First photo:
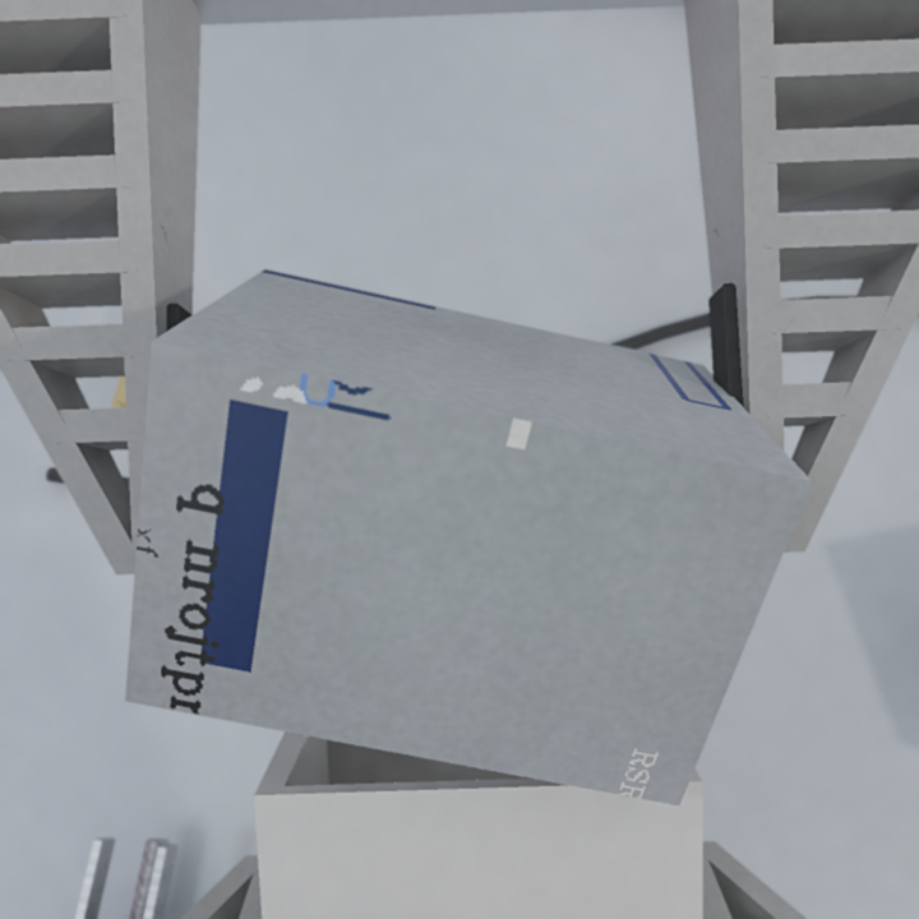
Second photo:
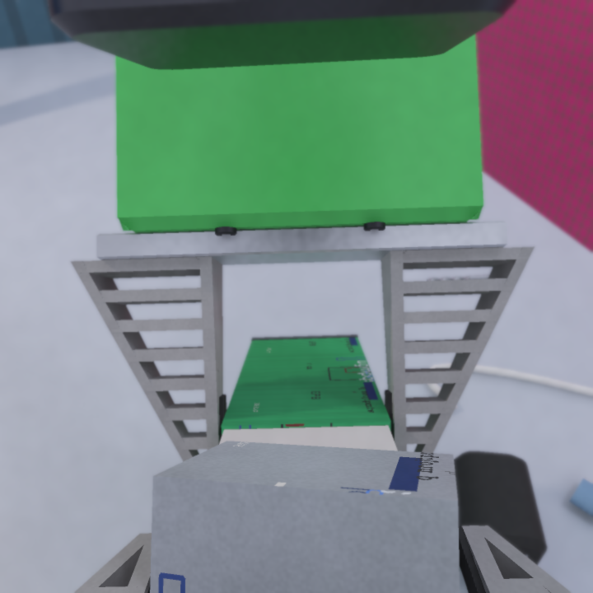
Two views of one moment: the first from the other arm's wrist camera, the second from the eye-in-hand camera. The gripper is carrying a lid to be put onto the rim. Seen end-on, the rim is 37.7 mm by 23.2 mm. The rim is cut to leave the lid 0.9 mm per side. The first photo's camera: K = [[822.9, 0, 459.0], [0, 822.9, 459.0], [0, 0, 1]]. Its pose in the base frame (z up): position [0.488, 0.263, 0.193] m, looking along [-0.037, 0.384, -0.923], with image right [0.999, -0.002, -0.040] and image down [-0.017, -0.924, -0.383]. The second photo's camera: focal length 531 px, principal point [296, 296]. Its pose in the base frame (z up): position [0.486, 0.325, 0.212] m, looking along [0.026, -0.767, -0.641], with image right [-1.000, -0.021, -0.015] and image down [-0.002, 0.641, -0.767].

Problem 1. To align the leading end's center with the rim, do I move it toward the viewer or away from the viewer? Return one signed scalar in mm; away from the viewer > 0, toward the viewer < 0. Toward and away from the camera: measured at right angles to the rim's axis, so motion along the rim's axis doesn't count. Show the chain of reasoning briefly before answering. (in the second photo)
The second photo: leading end at [334, 525], rim at [308, 511]
The first photo: leading end at [420, 647], rim at [475, 727]
Let g be the gap along the axis, d the offset away from the second photo's camera, and s the offset to the right in the second photo
s ≈ 5.0 mm
In the second photo it looks 2.4 mm out along the axis: 0.54 g + 0.84 d - 0.03 s = 2.4
In the first photo it looks 7.2 mm out along the axis: 0.91 g + 0.42 d - 0.01 s = 7.2
Solving: g = 9.3 mm, d = -3.0 mm
Final answer: 3.0
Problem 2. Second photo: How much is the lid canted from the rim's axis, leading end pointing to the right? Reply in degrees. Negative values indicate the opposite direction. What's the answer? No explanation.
14
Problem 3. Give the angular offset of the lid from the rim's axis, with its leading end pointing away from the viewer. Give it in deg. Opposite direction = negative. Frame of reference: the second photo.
16
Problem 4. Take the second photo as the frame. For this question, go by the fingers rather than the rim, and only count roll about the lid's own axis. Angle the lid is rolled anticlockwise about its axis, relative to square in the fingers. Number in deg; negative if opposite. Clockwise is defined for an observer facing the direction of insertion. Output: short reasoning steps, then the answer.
Across its leading end, its midline runs from [226, 514] to [454, 537]
Square in the fingers, that would run from [226, 518] to [454, 532]
So it's rolled about 2° clockwise
Final answer: -2
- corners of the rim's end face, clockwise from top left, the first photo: [305, 687], [642, 676], [702, 781], [253, 795]
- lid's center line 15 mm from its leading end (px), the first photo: [453, 505]
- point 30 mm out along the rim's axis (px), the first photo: [464, 422]
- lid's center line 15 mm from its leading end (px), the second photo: [315, 556]
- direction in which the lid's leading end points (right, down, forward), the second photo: [0.26, 0.08, 0.96]
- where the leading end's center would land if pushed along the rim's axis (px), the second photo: [331, 497]
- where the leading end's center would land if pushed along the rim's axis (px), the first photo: [424, 743]
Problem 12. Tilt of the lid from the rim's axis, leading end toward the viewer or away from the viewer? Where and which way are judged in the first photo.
away
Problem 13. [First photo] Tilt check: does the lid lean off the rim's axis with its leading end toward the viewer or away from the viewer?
away
